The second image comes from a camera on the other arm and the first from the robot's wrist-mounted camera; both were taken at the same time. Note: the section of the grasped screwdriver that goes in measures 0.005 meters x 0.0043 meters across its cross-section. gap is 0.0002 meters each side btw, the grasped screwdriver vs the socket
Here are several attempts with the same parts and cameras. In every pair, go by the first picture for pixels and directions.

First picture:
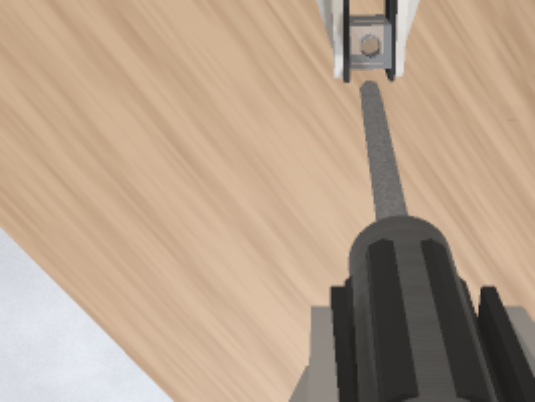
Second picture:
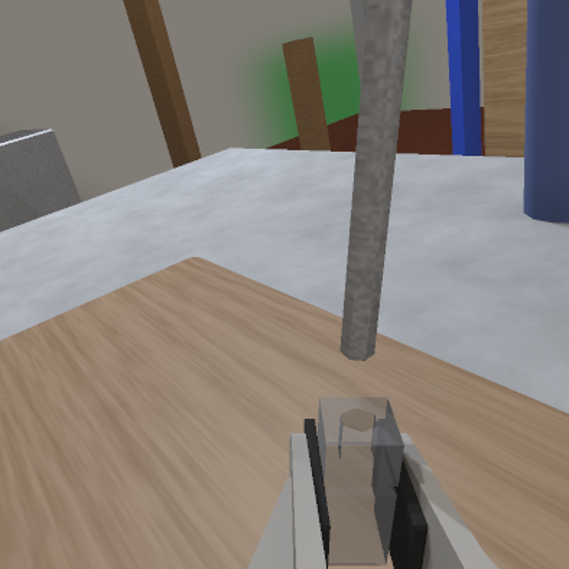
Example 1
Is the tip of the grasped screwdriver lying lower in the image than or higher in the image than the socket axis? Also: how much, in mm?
9.3 mm lower
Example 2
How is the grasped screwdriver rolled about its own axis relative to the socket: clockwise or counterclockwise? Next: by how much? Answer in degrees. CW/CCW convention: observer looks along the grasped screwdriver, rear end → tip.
21.4° counterclockwise

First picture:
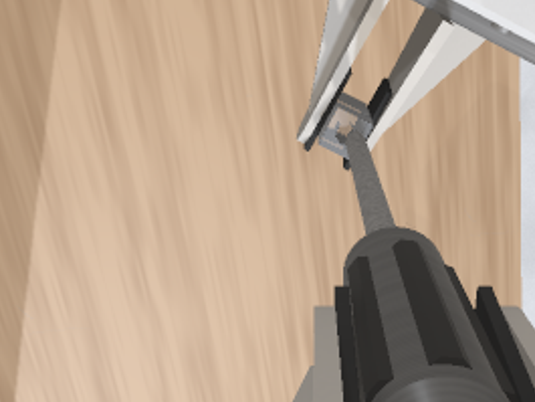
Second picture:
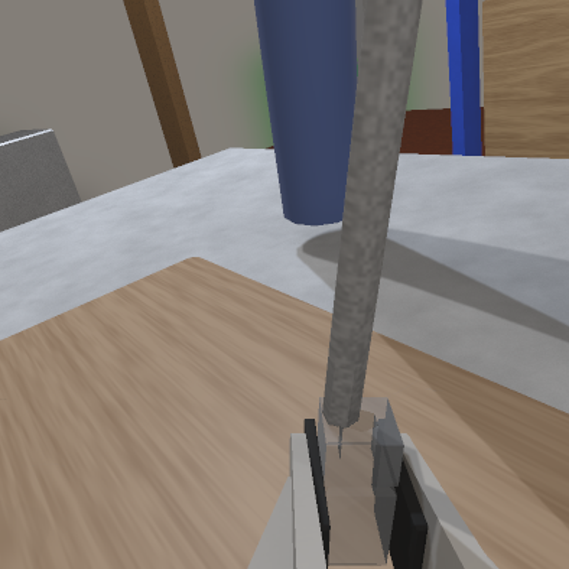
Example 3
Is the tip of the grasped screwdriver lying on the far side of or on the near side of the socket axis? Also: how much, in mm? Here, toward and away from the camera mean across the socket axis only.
1.7 mm to the far side
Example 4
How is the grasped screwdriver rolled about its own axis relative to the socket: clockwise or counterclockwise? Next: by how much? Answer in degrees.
13.0° counterclockwise
